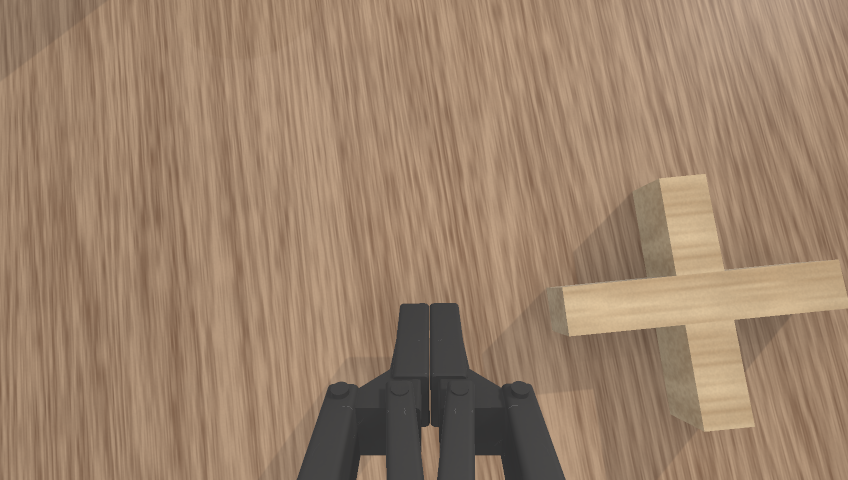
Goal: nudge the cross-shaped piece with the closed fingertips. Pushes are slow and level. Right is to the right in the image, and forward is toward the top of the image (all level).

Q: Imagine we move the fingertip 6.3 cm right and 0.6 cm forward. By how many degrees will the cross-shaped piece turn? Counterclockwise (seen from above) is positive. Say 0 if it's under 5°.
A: 0

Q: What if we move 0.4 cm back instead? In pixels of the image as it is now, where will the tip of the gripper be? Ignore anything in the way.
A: (429, 336)

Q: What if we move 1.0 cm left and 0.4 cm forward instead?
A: (401, 314)

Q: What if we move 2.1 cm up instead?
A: (429, 331)
